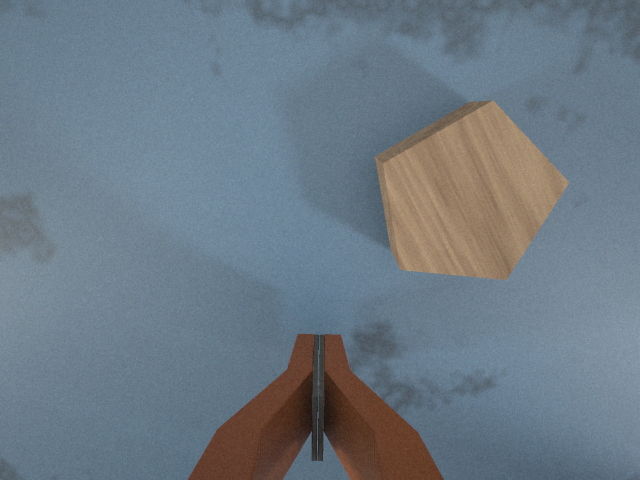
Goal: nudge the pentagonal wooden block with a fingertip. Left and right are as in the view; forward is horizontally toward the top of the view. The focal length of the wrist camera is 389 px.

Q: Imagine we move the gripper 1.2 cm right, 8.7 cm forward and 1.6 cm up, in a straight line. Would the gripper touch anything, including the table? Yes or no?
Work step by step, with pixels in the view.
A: Path of the gripper's tip: [318, 363] to [366, 99]
Height above the table: 1.2 cm to 2.8 cm
Nothing is in the way.
Answer: No

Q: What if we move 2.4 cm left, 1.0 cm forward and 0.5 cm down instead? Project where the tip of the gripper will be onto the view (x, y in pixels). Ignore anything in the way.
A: [250, 329]
